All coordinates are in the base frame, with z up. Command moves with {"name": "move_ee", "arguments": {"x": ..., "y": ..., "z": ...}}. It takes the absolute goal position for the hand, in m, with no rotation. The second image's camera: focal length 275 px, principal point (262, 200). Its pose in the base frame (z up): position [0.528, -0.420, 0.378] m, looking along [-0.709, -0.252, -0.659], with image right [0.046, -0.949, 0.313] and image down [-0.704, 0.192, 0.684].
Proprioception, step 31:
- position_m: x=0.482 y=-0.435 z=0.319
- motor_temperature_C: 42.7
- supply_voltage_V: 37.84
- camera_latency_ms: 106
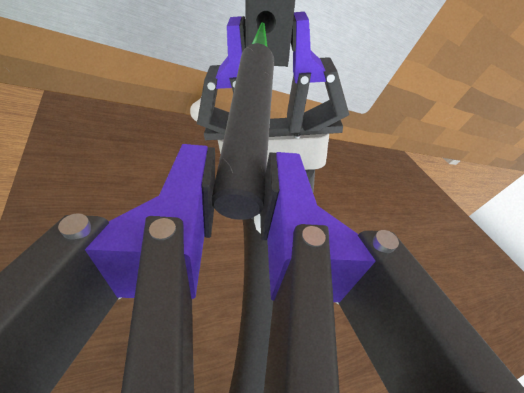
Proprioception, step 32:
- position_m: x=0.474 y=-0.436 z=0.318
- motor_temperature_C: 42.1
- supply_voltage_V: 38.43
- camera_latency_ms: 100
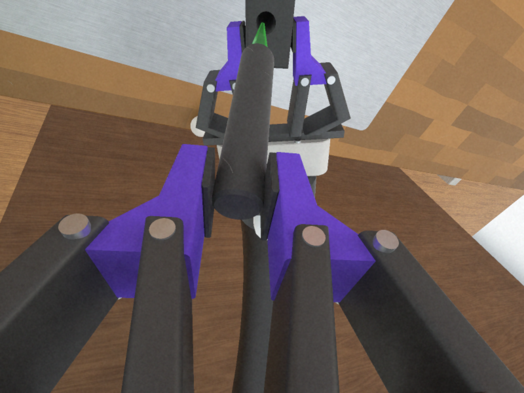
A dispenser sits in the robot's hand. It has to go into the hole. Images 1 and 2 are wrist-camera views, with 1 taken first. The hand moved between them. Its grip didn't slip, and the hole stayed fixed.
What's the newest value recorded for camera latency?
100 ms
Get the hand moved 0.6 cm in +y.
{"name": "move_ee", "arguments": {"x": 0.474, "y": -0.430, "z": 0.318}}
